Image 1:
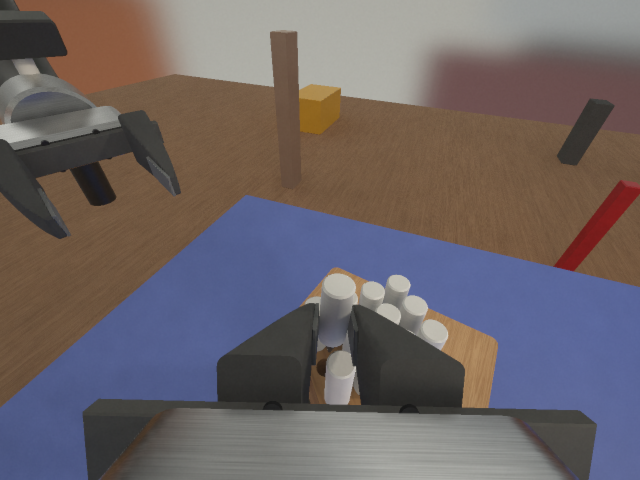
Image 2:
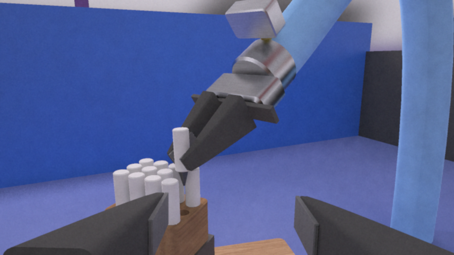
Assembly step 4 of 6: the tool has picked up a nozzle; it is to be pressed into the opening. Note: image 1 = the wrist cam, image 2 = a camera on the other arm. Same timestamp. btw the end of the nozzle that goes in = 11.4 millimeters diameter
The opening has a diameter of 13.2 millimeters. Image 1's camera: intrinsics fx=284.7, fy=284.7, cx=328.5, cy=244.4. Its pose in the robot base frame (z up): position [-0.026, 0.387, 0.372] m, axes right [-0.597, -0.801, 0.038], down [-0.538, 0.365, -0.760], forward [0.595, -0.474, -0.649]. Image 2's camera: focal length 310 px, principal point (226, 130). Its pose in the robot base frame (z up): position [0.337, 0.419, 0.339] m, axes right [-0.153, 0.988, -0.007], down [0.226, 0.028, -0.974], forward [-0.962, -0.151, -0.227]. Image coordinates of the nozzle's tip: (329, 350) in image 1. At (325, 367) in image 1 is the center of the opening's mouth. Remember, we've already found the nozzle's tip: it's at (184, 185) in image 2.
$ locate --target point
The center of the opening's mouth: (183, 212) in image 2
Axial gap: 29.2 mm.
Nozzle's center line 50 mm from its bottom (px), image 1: (337, 299)
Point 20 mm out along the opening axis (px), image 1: (326, 352)
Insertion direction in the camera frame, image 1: [-0.04, 0.76, 0.65]
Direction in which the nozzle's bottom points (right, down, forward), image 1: [-0.07, 0.76, 0.65]
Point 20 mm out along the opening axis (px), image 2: (182, 195)
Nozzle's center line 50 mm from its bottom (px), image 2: (181, 139)
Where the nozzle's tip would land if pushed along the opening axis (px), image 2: (185, 210)
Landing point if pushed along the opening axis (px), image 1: (327, 372)
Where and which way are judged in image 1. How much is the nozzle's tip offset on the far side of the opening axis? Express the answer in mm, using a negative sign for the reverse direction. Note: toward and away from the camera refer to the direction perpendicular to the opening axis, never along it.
-4
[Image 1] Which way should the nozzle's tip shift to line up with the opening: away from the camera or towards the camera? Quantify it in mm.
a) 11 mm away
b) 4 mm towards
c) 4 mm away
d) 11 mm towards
c
